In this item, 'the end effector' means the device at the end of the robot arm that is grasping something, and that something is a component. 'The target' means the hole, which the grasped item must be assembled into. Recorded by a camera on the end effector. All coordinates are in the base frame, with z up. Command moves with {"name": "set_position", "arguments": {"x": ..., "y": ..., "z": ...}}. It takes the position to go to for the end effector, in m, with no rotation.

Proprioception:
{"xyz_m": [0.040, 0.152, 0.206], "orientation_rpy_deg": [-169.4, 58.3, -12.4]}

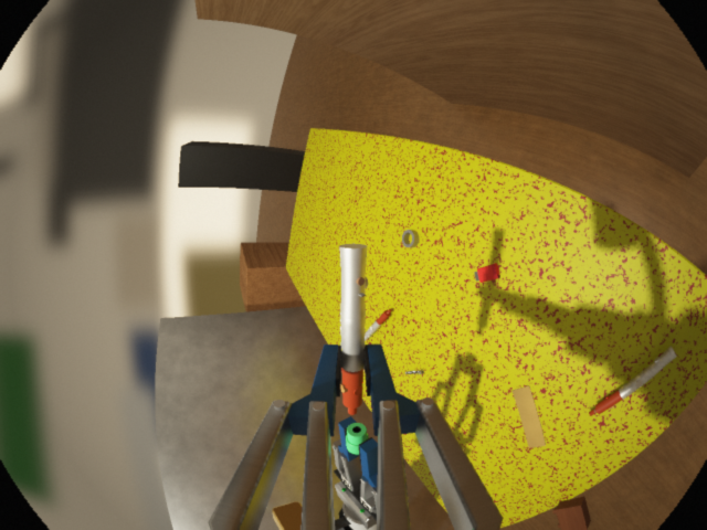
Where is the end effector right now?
[0.040, 0.152, 0.206]
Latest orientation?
[-169.4, 58.3, -12.4]
